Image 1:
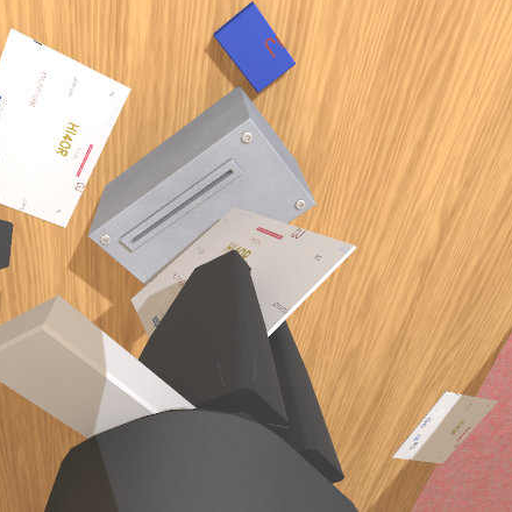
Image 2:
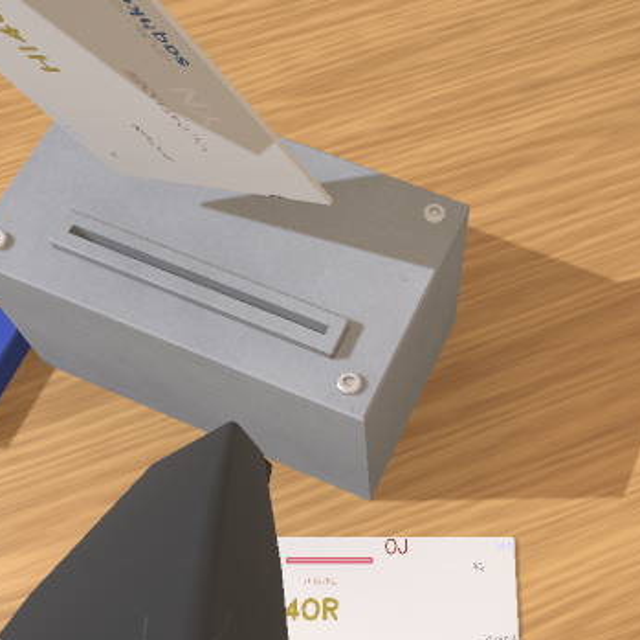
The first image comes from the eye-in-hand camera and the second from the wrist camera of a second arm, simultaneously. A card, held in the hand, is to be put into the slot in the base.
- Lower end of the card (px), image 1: [185, 252]
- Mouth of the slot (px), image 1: [180, 207]
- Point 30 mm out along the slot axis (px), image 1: [178, 248]
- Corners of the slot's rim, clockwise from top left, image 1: [129, 240], [230, 169], [233, 173], [133, 243]
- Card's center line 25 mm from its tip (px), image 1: [202, 266]
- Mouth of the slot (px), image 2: [195, 278]
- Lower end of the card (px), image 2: [214, 186]
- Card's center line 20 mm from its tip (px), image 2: [135, 108]
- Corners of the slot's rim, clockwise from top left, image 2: [74, 224], [327, 325], [323, 334], [69, 233]
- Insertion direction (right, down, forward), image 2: [0.00, 0.36, 0.93]
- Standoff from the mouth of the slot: 20 mm
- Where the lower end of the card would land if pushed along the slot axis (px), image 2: [233, 251]
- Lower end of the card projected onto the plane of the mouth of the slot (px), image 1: [185, 225]
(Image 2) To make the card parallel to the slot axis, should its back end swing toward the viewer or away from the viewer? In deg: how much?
13° toward
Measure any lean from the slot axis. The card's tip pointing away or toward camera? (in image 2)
toward
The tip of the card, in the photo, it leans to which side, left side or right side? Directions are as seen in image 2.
right
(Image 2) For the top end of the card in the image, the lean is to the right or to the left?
left
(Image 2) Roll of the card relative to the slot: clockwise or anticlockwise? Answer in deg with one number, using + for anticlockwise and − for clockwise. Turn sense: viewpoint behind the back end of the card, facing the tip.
-3
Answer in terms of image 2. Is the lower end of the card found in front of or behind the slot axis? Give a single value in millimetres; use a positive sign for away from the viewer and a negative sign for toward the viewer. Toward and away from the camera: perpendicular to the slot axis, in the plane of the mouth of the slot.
3
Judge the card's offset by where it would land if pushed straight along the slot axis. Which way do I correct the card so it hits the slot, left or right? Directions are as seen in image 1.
left
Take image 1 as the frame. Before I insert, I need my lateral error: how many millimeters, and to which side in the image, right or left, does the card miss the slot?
2 mm, right
